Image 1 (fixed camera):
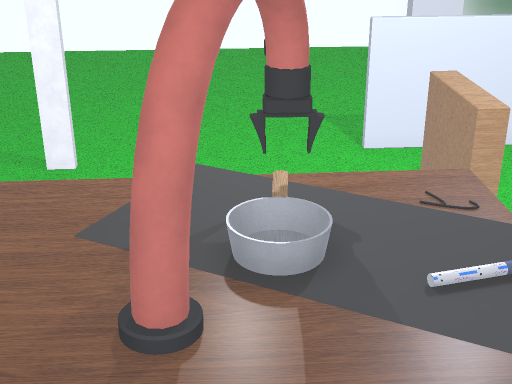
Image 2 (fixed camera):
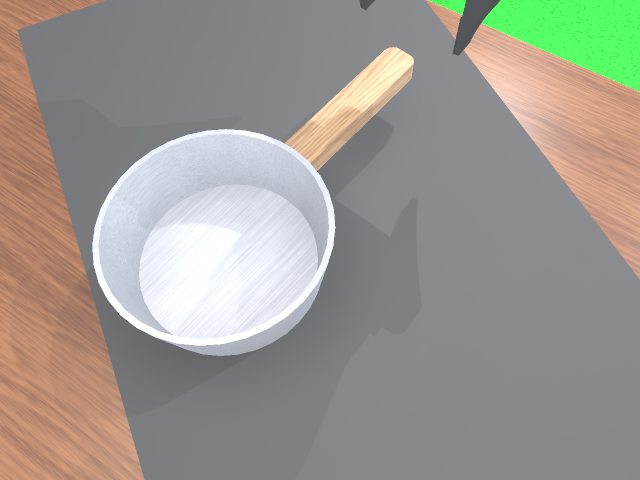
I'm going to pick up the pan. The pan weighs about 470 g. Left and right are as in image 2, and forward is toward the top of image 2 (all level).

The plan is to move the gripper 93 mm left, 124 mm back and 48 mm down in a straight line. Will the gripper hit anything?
Yes.
